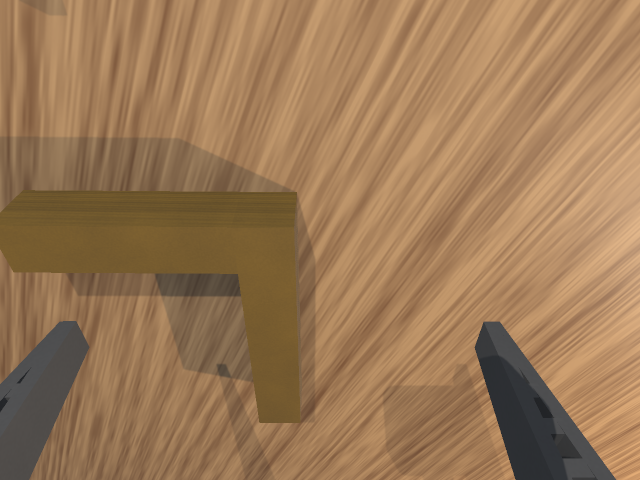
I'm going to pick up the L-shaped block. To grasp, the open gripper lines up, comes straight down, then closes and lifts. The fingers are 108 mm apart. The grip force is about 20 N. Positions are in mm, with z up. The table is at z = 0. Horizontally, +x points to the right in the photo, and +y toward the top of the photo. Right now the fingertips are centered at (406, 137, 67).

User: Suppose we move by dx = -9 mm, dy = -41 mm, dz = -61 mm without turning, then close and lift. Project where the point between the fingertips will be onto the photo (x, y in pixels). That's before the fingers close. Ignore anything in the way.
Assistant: (275, 285)

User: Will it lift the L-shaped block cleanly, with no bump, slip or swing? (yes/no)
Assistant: yes
